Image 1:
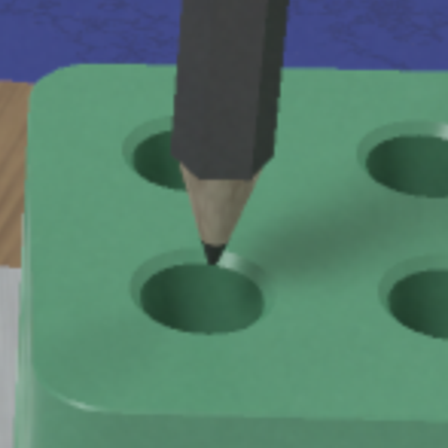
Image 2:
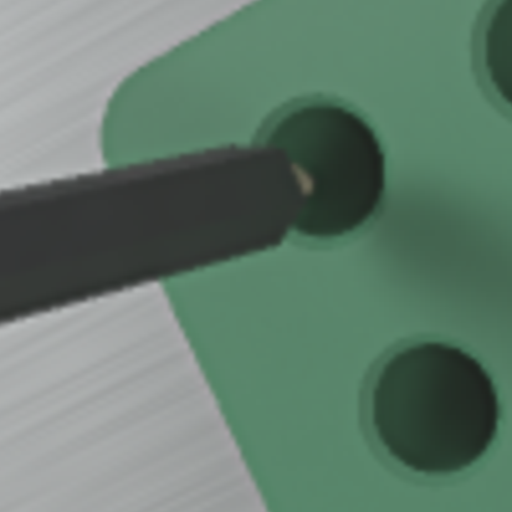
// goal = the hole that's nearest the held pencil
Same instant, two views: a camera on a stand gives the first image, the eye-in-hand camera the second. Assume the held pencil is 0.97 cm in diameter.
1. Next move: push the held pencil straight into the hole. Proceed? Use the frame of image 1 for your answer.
Yes. It's lined up and straight, so push it straight in.

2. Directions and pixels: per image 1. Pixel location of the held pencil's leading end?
(212, 262)

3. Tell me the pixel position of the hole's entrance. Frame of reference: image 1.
(202, 290)

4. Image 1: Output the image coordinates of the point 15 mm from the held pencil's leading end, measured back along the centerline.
(224, 131)

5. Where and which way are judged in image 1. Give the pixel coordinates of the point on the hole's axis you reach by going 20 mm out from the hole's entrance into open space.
(218, 115)

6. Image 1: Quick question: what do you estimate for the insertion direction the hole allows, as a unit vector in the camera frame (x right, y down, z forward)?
[-0.01, 0.78, 0.62]

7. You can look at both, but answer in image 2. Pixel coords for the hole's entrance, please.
(318, 172)

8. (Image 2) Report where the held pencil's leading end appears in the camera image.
(309, 182)

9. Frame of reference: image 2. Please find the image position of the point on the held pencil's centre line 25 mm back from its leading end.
(195, 209)

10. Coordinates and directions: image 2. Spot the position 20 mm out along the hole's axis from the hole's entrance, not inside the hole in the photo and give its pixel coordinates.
(230, 193)

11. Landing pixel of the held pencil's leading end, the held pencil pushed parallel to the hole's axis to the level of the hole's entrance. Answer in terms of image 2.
(322, 178)

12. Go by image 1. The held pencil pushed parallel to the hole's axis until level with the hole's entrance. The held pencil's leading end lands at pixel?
(210, 289)

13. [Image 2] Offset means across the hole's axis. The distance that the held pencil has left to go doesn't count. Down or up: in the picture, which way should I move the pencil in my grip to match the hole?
up

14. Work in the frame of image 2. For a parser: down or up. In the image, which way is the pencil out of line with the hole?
down

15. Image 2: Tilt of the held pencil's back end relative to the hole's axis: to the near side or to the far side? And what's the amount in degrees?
0°
